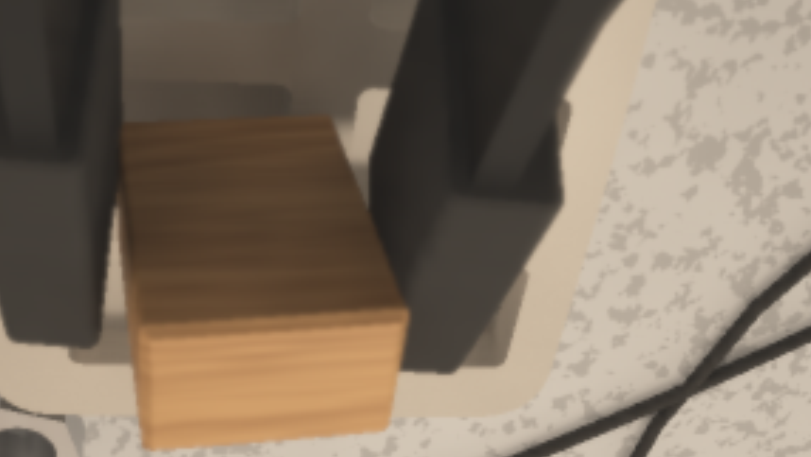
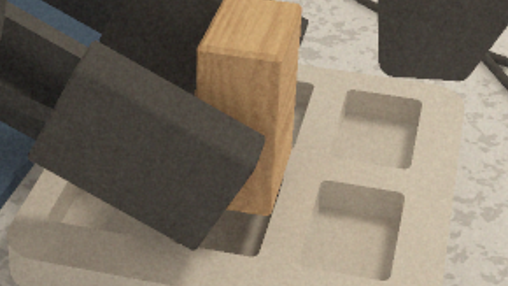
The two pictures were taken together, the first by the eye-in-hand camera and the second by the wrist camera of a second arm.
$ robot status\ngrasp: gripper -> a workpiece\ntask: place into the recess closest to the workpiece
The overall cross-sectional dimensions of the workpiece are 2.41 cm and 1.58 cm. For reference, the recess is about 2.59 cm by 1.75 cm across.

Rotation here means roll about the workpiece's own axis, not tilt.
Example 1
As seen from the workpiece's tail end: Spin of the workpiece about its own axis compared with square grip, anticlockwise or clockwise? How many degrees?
2° anticlockwise
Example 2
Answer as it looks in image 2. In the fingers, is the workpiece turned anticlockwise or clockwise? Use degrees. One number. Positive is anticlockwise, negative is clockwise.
2
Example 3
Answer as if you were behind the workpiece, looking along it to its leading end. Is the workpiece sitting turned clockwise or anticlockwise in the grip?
Anticlockwise
